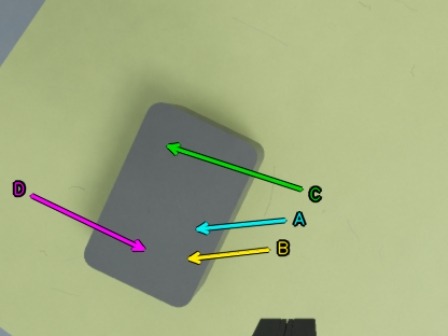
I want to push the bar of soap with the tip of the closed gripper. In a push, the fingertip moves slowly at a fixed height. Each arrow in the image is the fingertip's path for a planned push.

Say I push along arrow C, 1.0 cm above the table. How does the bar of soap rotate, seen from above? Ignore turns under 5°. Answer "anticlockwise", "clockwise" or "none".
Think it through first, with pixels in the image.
The push goes from (300, 189) to (169, 146).
In the image, it goes mostly left.
The center of mass is at (178, 202).
The push's line passes above the center of mass.
Pushing left, above the center of mass, turns it counterclockwise.
Answer: anticlockwise
